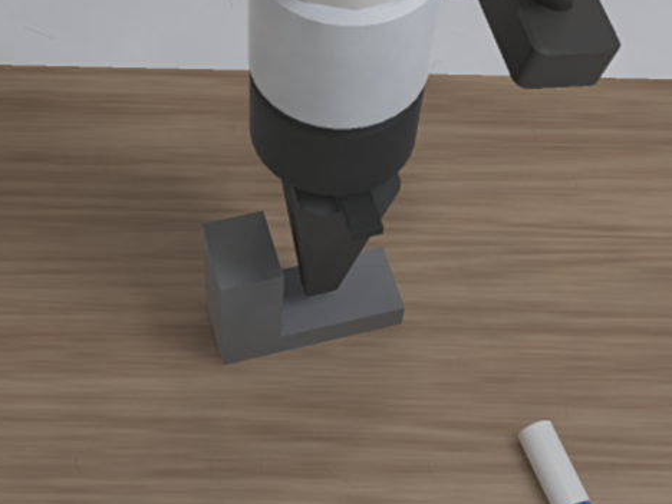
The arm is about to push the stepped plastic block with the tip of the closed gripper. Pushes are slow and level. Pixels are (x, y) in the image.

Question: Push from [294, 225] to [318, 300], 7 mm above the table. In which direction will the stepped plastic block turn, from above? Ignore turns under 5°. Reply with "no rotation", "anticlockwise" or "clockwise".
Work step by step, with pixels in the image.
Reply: In the image, it goes mostly down.
The center of mass is at [272, 293]. Projected to the push's height, it's at [272, 313].
The push's line passes right of the center of mass.
Pushing down, right of the center of mass, turns it clockwise.
Answer: clockwise
